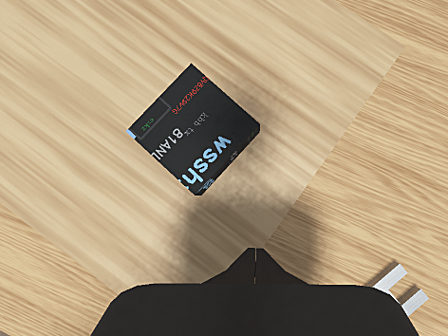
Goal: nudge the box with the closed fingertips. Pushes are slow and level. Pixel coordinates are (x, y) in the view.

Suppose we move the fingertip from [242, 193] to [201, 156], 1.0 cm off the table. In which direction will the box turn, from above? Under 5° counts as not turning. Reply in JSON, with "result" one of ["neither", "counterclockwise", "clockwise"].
{"result": "clockwise"}
